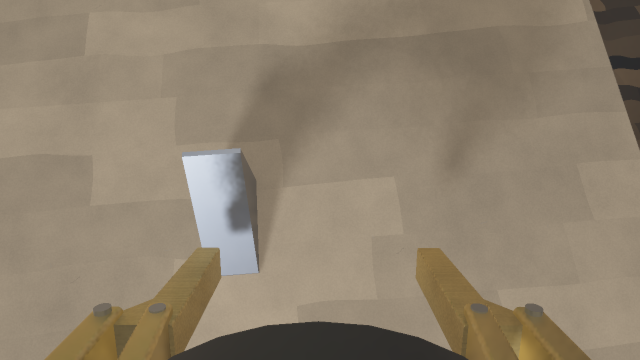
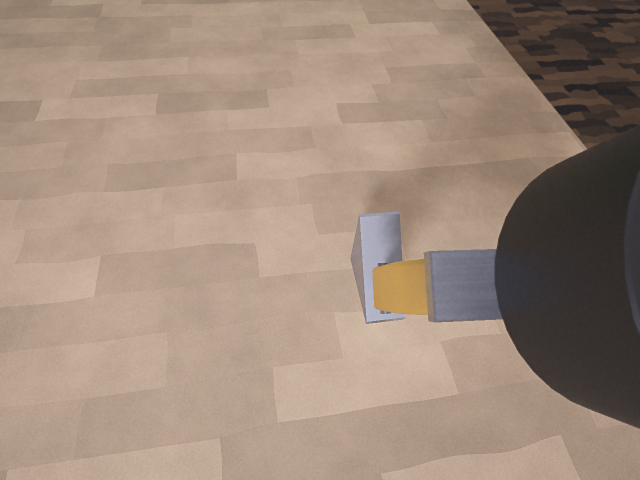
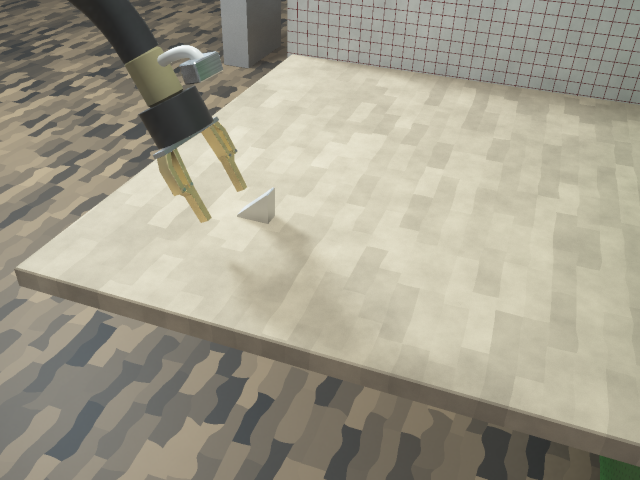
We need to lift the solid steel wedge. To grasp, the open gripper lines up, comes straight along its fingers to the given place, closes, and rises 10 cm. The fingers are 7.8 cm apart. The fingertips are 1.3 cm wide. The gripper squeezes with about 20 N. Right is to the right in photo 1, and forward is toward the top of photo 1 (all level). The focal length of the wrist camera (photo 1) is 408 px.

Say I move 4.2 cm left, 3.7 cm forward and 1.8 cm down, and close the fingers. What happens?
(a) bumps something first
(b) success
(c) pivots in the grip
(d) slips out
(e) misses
b
